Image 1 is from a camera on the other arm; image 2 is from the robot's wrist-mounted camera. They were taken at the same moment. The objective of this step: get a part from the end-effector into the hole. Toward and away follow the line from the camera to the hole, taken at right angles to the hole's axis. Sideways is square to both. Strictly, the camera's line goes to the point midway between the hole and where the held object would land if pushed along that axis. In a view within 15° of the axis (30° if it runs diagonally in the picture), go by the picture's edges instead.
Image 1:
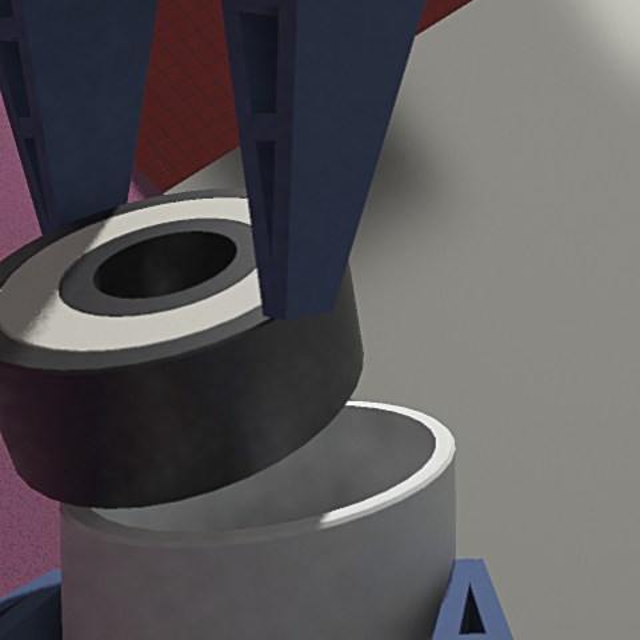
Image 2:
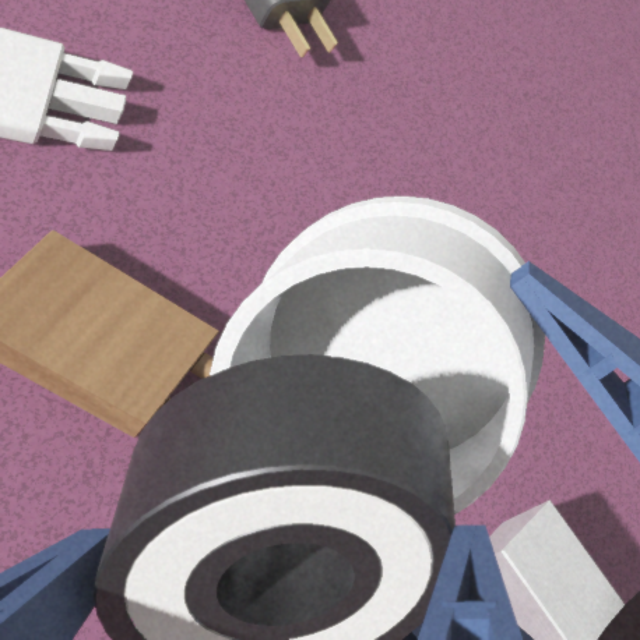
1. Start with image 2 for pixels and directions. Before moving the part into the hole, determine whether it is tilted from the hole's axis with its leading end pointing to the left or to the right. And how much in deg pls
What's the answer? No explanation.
19° left
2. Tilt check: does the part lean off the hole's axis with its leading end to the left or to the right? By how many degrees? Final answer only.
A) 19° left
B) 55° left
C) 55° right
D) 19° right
A
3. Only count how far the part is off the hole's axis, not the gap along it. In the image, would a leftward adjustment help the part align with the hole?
No
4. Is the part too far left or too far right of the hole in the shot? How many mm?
Left, 3.7 mm
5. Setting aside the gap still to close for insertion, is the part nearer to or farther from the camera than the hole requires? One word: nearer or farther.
farther
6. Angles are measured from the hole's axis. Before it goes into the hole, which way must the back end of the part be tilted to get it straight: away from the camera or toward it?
The back end must be tilted 12° toward the camera.
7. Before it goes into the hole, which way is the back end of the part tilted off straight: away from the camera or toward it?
The back end is tilted 12° away from the camera.
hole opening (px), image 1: [273, 456]
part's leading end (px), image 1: [199, 384]
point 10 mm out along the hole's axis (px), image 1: [272, 369]
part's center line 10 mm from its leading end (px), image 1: [179, 310]
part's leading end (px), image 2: [298, 465]
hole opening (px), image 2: [370, 398]
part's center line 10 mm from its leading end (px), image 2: [291, 537]
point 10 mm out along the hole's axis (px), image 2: [349, 437]
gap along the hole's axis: 0.84 cm
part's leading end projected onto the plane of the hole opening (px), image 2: [318, 431]
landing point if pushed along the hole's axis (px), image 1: [201, 458]
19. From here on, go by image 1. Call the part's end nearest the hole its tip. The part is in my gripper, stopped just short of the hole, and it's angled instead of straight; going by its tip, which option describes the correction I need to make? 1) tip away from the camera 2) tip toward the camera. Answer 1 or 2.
2
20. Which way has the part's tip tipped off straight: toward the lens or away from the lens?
Away from the lens, by 21°.
